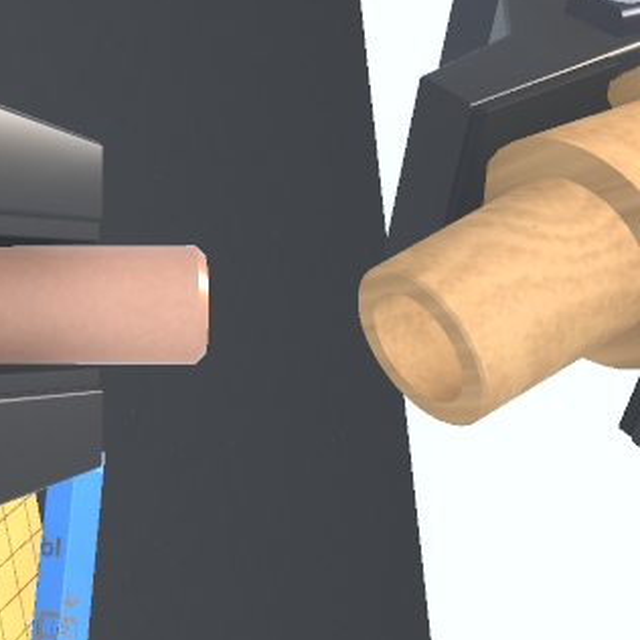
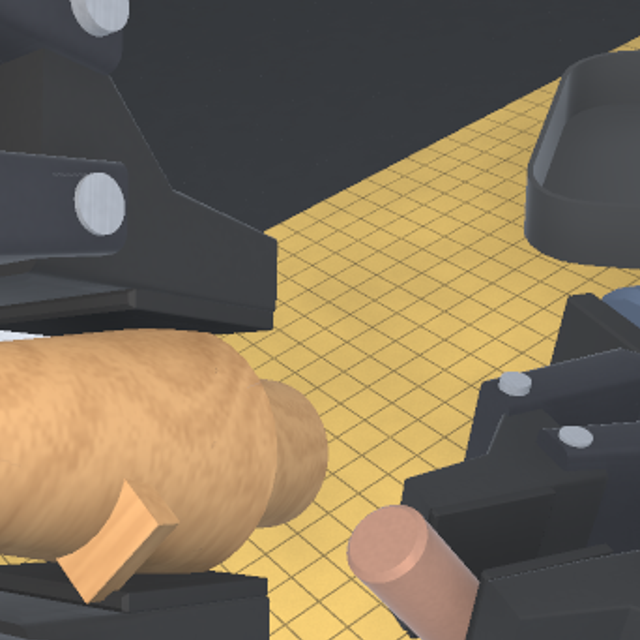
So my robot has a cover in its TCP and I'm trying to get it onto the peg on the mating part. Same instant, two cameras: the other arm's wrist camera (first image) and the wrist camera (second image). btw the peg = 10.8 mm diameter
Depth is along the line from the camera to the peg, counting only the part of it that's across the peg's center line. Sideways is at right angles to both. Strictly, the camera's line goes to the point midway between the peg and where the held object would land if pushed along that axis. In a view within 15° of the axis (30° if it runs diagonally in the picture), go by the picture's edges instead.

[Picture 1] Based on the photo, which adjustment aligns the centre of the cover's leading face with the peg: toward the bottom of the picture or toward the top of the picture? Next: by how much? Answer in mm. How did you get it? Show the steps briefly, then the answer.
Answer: Leading end at x=416, y=347, peg at x=204, y=305
Gap along the axis ≈ 19.5 mm
Pushed straight on, it lands at x=201, y=347
Its miss has a component of 41.9 px toward the bottom of the picture
Scale that way ≈ 10.9 px/mm
Offset = 41.9 / 10.9 = 3.8 mm
=> up, 3.8 mm

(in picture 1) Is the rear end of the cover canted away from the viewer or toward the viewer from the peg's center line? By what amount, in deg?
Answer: away, 18 degrees

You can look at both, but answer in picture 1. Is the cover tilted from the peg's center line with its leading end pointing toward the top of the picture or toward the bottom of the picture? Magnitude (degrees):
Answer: down, 27 degrees

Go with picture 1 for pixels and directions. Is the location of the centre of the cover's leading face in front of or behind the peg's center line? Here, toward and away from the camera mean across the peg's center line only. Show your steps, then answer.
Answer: Picture 1: leading end at x=416, y=347, peg at x=204, y=305
Picture 2: leading end at x=262, y=453, peg at x=382, y=539
Let g be the gap along the axis, d the offset away from picture 1's camera, and s the offset downward in picture 1
s ≈ 3.8 mm
In picture 1 it looks 19.1 mm out along the axis: 1.0 g - 0.08 d = 19.1
In picture 2 it looks -3.1 mm across the axis (right is positive): -0.99 d + 0.12 s = -3.1
Solving: g = 19.4 mm, d = 3.6 mm
=> behind
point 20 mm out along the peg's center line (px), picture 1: x=433, y=305
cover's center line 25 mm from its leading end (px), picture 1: x=623, y=226
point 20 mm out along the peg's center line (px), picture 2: x=298, y=450
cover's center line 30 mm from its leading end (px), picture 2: x=95, y=449
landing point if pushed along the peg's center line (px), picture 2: x=345, y=537

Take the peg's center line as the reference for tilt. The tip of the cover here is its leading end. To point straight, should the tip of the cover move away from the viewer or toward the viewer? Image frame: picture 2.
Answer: toward
